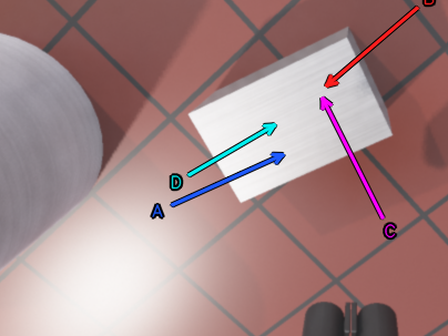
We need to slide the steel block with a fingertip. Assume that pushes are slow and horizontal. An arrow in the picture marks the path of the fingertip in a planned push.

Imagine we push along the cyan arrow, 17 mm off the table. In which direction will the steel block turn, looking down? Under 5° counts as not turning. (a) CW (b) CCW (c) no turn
c
